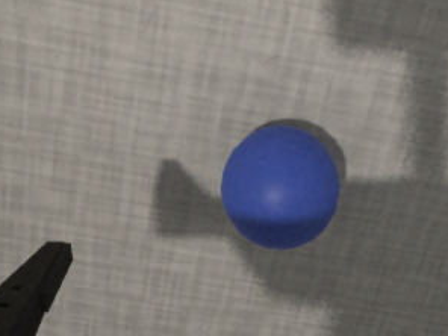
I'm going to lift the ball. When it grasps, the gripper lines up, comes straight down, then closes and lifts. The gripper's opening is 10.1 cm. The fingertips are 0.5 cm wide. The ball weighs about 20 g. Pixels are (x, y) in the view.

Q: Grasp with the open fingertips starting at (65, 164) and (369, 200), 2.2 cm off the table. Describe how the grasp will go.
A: It's held firmly, and lifts cleanly.
